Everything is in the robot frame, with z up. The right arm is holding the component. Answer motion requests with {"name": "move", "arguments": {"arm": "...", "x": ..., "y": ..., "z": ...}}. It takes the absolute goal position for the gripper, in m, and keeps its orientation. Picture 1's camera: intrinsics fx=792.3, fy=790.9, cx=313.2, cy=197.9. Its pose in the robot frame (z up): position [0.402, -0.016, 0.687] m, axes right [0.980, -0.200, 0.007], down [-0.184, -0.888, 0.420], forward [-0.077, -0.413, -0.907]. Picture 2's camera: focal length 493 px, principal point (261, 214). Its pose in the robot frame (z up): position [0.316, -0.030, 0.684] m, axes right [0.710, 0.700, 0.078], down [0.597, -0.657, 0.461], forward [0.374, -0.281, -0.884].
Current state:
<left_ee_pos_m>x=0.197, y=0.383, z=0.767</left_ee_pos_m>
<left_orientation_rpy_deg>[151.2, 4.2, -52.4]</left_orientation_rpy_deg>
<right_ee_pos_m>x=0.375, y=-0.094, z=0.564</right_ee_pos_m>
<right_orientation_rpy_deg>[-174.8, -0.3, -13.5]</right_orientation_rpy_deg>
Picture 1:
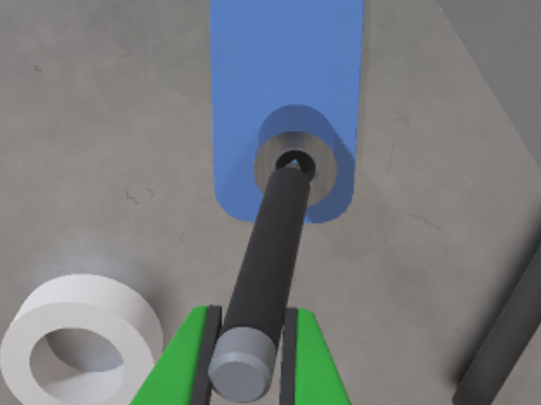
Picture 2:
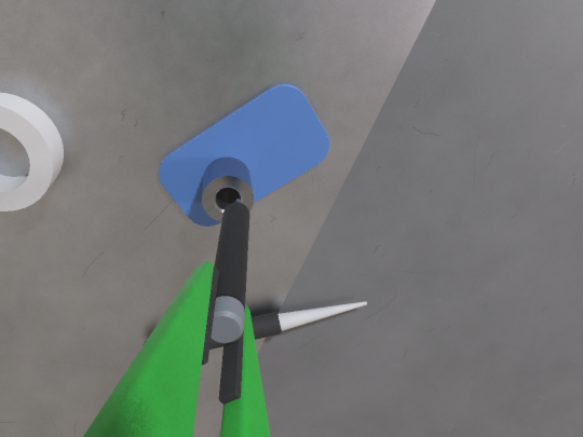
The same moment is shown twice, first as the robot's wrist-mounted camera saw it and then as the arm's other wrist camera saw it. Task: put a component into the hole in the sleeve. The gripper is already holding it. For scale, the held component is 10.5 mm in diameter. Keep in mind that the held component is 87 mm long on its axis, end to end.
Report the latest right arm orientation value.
[-174.8, -0.3, -13.5]

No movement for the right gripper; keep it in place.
{"name": "move", "arguments": {"arm": "right", "x": 0.375, "y": -0.094, "z": 0.564}}

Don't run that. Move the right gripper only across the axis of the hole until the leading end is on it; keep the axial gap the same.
{"name": "move", "arguments": {"arm": "right", "x": 0.374, "y": -0.099, "z": 0.564}}
